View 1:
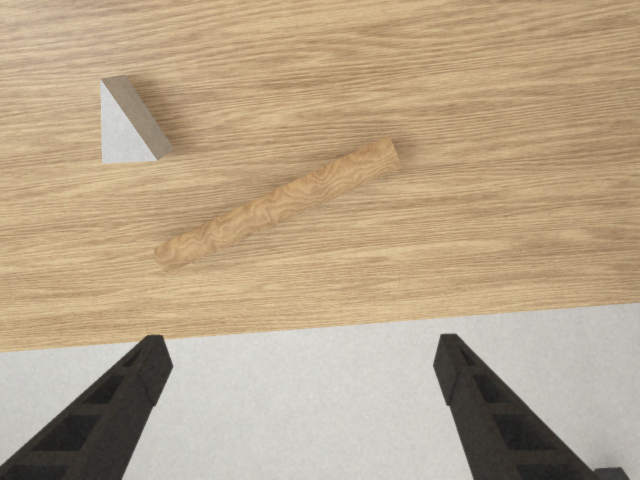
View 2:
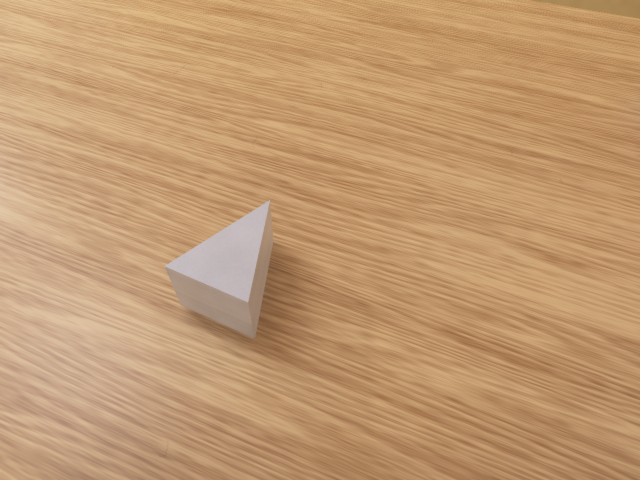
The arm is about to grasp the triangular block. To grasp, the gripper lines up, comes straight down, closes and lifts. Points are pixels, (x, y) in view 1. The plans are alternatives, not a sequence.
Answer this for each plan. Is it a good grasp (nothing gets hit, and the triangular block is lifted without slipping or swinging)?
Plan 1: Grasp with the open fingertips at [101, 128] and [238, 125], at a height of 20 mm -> Yes.
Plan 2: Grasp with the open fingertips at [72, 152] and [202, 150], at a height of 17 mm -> Yes.
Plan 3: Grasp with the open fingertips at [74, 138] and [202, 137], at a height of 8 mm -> Yes.
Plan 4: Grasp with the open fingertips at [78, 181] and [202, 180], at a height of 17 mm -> No.
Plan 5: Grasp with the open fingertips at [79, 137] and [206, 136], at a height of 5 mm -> Yes.
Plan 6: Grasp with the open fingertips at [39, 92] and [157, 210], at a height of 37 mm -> No.
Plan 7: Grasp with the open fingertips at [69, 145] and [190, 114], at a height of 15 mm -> Yes.
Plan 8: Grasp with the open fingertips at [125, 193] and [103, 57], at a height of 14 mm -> Yes.
